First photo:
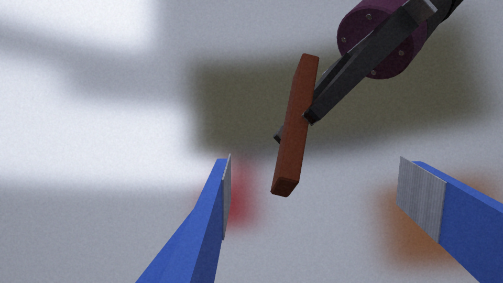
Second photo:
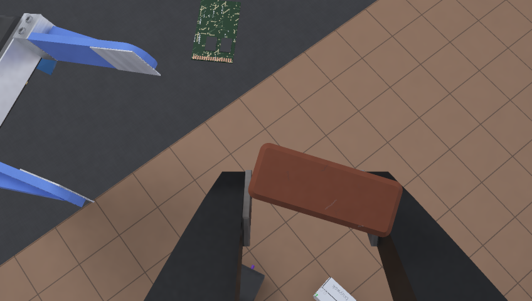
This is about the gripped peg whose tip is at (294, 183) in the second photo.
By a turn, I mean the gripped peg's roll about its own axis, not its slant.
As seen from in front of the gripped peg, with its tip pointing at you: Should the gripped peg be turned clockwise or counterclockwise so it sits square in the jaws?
Clockwise
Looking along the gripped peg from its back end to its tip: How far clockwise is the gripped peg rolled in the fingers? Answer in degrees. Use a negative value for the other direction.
+16.9
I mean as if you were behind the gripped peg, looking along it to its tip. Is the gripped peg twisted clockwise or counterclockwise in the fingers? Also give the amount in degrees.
16.9° clockwise
